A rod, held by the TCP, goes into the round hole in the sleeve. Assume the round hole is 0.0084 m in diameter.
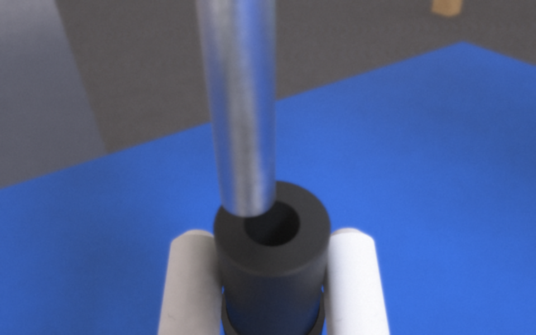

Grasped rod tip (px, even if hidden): (248, 200)
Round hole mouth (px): (271, 222)
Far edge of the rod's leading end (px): (248, 186)
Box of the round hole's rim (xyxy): [243, 200, 300, 246]
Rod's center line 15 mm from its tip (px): (242, 109)
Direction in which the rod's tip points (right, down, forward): [0.01, 0.76, 0.65]
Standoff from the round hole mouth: 5.2 mm
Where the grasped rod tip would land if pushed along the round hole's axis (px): (250, 222)
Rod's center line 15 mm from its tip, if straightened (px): (242, 117)
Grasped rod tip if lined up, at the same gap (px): (271, 200)
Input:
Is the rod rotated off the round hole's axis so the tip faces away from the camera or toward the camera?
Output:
Toward
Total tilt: 6°
